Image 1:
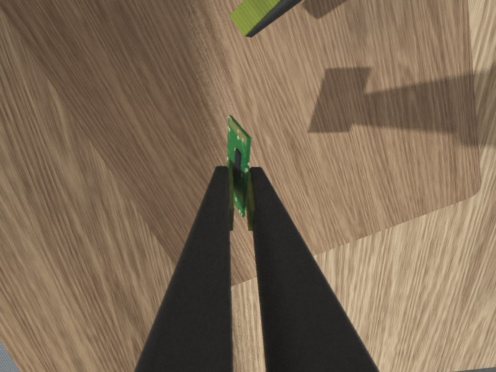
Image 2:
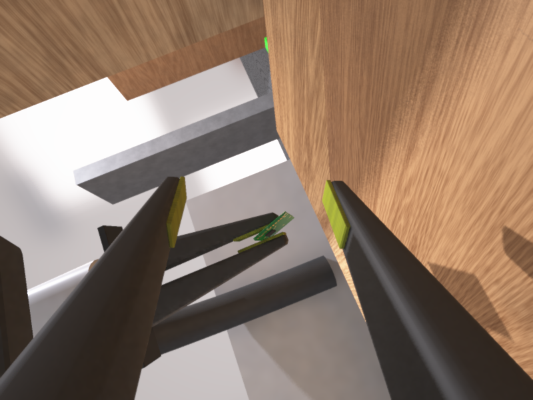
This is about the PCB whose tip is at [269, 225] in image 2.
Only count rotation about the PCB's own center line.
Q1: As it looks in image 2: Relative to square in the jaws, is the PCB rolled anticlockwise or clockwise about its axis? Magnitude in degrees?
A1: 17° anticlockwise
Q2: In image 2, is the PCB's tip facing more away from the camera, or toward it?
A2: Toward
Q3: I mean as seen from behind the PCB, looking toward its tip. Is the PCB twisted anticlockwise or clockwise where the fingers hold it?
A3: Clockwise
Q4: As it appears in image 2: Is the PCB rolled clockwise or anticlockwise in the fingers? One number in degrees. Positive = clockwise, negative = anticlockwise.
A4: -17
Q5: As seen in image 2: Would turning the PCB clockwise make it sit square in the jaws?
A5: Yes
